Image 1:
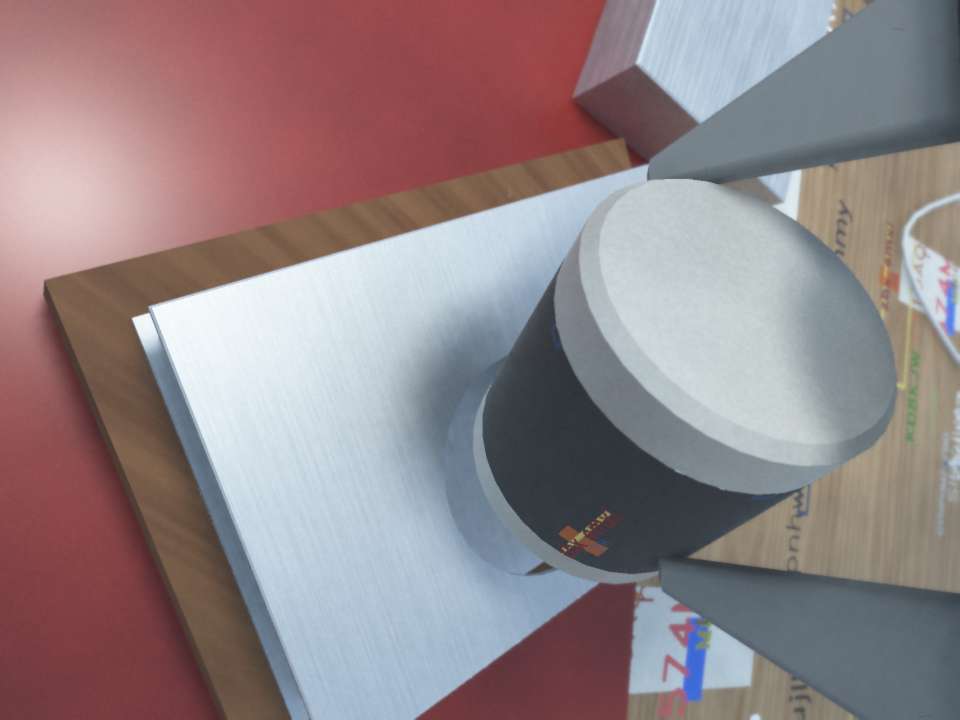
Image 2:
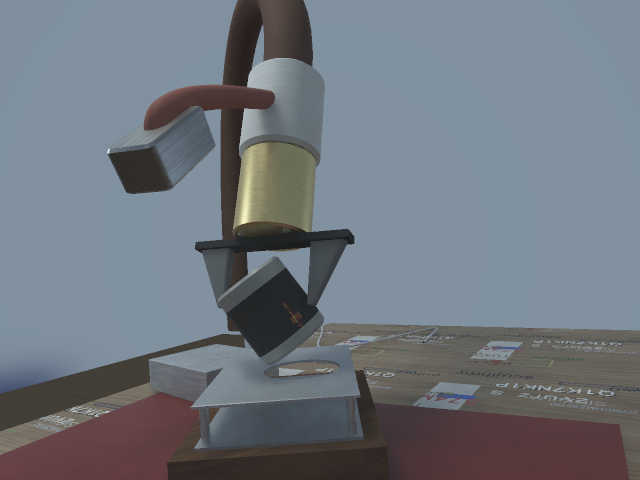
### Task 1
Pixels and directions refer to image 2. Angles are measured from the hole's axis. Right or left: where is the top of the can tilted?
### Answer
left
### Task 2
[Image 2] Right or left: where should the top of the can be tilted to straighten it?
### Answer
right
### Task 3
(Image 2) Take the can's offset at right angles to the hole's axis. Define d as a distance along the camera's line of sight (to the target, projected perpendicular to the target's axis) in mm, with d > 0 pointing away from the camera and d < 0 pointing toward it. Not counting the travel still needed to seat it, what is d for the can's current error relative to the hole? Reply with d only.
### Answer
-1.3
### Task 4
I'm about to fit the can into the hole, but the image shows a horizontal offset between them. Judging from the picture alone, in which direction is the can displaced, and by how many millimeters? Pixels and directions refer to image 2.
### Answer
Left, 2.3 mm.
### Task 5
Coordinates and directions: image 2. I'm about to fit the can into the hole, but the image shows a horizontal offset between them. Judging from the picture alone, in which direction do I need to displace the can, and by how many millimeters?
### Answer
Right, 2.3 mm.
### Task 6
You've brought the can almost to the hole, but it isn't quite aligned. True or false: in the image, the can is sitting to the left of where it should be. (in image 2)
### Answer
True
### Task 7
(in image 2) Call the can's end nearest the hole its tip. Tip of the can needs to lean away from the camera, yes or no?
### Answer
Yes
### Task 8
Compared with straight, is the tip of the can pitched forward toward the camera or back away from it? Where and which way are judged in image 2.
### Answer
The tip is pitched forward toward the camera.
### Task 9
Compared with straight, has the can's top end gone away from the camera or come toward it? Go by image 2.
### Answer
Away
